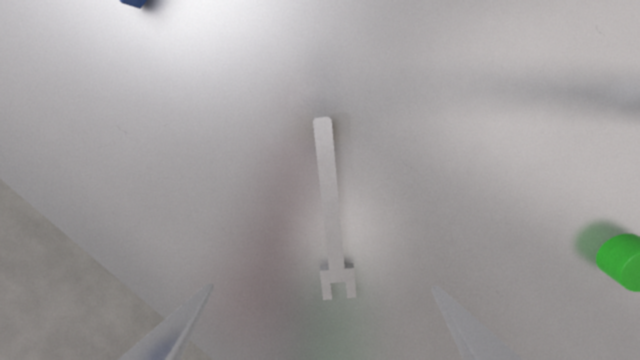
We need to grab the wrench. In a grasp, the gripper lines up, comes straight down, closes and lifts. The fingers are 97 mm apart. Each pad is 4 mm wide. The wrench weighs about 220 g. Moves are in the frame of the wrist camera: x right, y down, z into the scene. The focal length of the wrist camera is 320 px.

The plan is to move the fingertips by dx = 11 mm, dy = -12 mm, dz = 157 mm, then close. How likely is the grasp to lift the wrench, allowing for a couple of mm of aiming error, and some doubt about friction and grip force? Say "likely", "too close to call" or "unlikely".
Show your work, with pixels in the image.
Open fingertips: [281, 218] and [385, 219]
Their height above the table: 3 mm
Way in: clear.
The fingers overlap it by 6 mm from their tips.
Width at the pads: 15 mm
Once gripped, the pads press on it about 5° from head-on.
Weight: about 220 g
Center of mass: [332, 223], 5 mm horizontally from the middle of where it's gripped
The pads can hold that.
Answer: likely

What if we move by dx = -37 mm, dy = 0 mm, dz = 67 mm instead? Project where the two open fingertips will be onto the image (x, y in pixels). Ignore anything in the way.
[191, 252] and [339, 254]

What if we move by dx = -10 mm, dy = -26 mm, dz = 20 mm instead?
[206, 222] and [398, 224]

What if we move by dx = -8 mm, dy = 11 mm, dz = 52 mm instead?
[229, 276] and [389, 278]

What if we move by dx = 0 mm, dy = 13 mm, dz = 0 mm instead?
[213, 316] and [431, 319]

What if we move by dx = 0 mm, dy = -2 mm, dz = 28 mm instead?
[230, 265] and [413, 267]

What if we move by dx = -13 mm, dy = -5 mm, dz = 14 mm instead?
[196, 266] and [394, 268]
